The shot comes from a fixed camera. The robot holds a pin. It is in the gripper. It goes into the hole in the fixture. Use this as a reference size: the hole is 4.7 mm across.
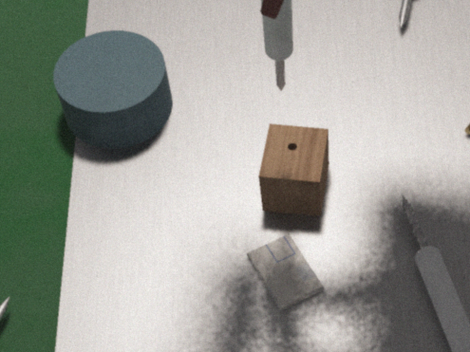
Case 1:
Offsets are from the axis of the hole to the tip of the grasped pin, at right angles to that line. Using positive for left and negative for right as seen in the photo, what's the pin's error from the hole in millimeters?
+3 mm

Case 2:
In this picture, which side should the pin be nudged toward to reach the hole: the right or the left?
It should be nudged toward the right.

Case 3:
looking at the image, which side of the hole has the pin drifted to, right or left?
left

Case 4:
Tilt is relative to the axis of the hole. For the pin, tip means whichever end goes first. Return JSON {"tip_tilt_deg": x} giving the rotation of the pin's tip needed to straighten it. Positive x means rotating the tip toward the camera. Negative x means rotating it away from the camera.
{"tip_tilt_deg": 13}

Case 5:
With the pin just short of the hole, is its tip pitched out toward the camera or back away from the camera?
Back away from the camera

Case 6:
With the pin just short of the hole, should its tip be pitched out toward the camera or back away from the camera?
Out toward the camera
